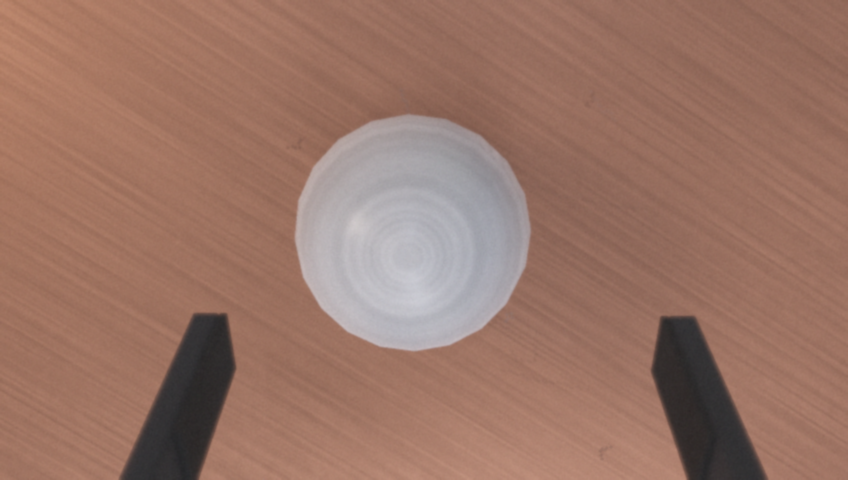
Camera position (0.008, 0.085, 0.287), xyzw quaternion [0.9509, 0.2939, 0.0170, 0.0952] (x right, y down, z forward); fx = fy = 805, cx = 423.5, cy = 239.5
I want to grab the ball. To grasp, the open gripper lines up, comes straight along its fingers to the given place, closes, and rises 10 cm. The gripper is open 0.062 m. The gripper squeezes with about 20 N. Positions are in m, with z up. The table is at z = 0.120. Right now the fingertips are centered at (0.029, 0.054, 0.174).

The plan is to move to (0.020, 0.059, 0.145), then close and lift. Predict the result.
It's held firmly, and lifts cleanly.

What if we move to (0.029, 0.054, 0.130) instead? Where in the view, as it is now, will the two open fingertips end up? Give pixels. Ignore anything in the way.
(288, 272) and (598, 273)

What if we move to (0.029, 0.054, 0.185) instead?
(211, 366) and (676, 369)
